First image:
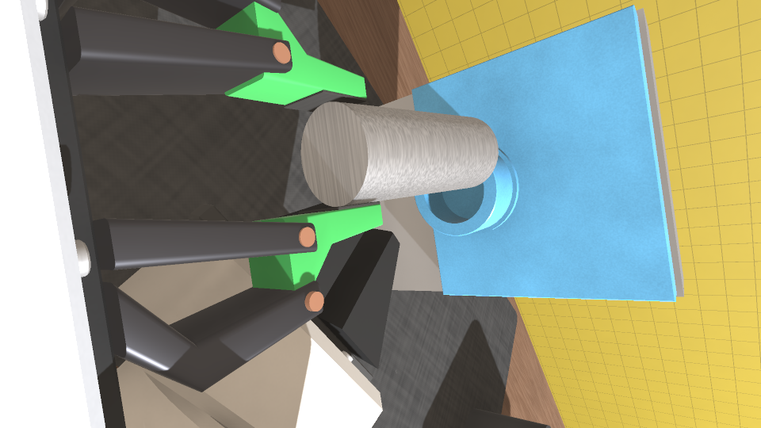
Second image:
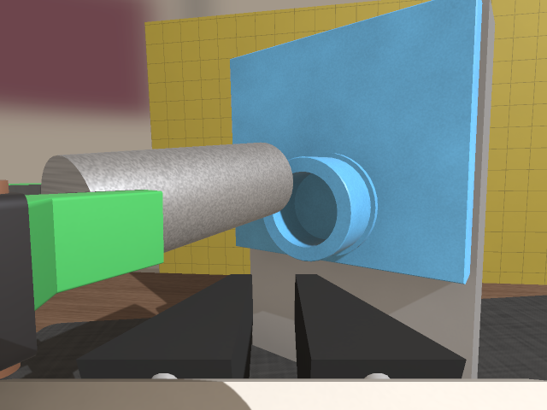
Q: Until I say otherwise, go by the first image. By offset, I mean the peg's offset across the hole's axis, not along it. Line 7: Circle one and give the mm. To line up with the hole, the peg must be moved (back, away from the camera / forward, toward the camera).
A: Back, away from the camera, 11 mm
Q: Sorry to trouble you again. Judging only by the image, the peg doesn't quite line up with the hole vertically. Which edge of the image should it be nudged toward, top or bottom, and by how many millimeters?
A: Bottom, 16 mm
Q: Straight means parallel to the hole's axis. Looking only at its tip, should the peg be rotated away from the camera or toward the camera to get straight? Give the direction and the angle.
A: Away from the camera, 5°
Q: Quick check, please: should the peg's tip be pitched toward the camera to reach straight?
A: No
